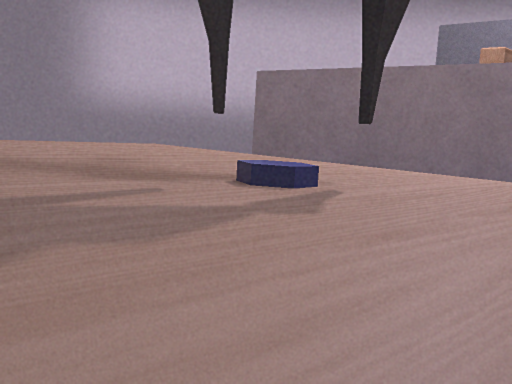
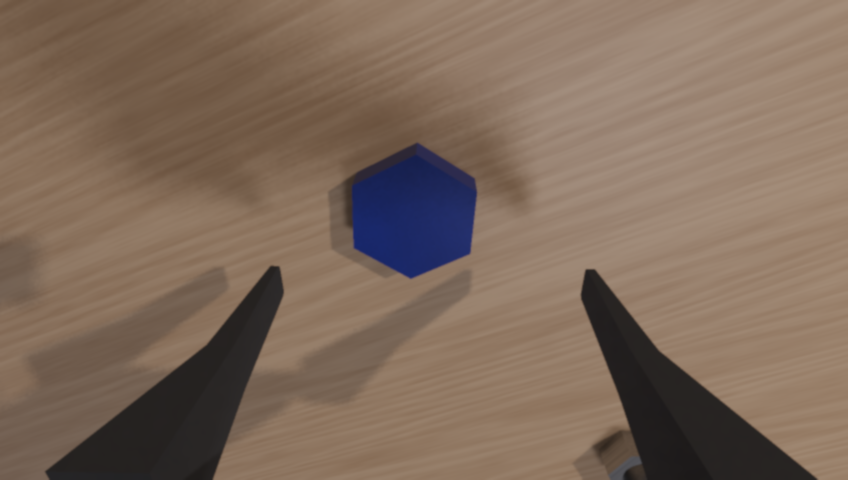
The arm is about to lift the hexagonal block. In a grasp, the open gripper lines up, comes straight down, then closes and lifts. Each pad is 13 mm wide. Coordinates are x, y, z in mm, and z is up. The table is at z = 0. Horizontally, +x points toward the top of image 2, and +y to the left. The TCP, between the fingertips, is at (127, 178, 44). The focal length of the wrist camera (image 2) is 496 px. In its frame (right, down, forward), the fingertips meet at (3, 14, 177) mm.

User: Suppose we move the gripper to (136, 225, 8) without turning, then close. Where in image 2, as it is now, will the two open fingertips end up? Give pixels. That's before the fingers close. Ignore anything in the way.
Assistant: (189, 210) and (449, 212)

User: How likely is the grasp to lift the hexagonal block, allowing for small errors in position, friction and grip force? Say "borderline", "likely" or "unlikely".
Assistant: unlikely

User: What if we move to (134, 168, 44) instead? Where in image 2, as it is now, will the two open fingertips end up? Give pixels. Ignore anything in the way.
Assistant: (308, 263) and (615, 266)

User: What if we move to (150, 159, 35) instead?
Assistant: (335, 209) and (643, 211)

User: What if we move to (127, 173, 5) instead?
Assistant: (319, 227) and (571, 229)

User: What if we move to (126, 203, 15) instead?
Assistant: (242, 240) and (503, 243)

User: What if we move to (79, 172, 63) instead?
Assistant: (304, 416) and (593, 420)

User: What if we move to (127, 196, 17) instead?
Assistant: (256, 241) and (521, 243)

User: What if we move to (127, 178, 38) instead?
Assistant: (286, 269) and (578, 272)

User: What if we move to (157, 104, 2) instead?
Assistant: (485, 158) and (756, 160)
